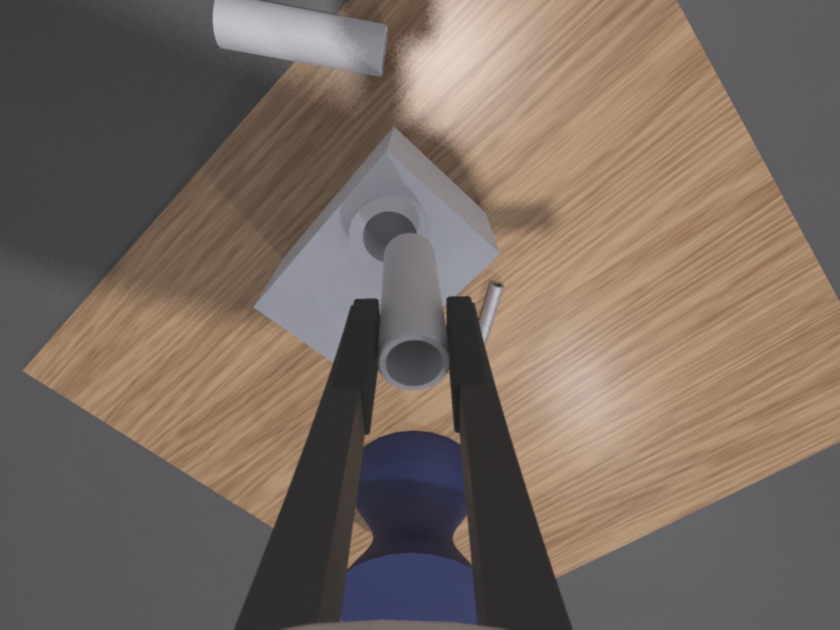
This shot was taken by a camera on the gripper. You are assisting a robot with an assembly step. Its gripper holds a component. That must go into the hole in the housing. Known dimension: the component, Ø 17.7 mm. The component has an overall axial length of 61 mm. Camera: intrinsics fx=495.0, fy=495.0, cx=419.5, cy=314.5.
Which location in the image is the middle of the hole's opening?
(389, 237)

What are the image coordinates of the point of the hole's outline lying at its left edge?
(362, 235)

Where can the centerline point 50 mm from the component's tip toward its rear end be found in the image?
(413, 339)

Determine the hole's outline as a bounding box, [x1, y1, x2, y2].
[362, 211, 417, 262]

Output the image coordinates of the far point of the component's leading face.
(407, 280)

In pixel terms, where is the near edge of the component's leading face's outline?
(412, 233)

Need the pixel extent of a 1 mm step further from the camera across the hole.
2.6

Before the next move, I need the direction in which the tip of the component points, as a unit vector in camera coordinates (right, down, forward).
[-0.04, -0.52, 0.85]

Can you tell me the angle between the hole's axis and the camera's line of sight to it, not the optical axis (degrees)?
21.3°

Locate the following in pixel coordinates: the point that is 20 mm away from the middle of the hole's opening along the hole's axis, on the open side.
(386, 260)

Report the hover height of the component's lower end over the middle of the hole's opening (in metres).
0.0096 m

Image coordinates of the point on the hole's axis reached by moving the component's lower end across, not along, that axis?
(388, 248)

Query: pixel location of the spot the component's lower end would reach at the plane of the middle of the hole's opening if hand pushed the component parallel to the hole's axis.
(410, 246)

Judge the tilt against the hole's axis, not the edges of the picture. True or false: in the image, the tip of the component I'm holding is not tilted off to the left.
False

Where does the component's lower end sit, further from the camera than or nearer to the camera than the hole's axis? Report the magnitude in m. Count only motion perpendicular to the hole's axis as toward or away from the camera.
further, 0.0025 m

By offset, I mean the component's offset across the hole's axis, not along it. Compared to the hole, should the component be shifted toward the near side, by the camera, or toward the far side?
Toward the near side, 2.5 mm.

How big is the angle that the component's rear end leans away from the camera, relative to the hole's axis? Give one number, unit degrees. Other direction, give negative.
1.3

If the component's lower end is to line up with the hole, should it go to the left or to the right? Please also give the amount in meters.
left, 0.0075 m

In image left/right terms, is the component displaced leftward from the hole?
No
